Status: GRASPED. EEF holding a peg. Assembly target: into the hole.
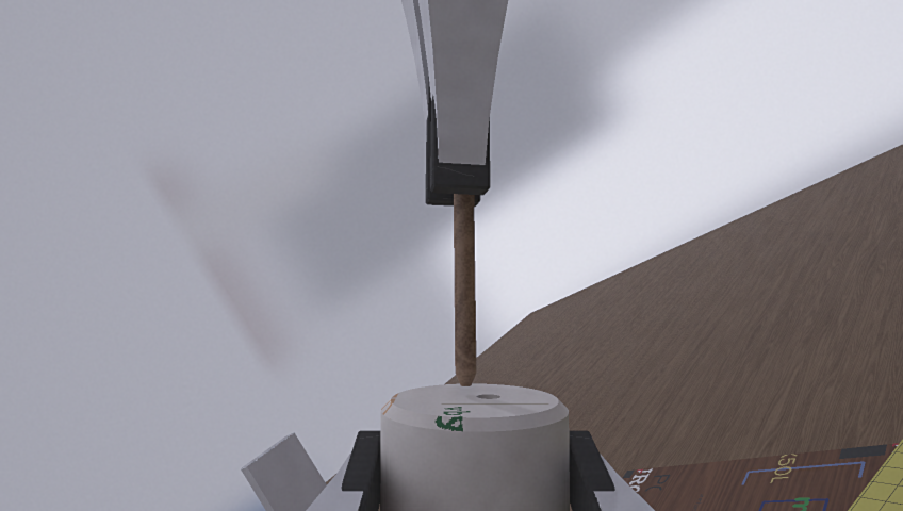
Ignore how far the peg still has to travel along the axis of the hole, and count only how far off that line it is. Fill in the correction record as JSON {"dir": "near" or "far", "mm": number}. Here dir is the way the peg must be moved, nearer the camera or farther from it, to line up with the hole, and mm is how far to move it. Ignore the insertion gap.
{"dir": "near", "mm": 2}
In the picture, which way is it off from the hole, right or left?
left
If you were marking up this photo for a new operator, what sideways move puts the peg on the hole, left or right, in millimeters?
Right, 5 mm
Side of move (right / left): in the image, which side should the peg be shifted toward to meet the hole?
Right
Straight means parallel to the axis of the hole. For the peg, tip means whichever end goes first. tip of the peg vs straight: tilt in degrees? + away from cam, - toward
-3°
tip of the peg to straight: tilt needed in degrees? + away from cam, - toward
+3°
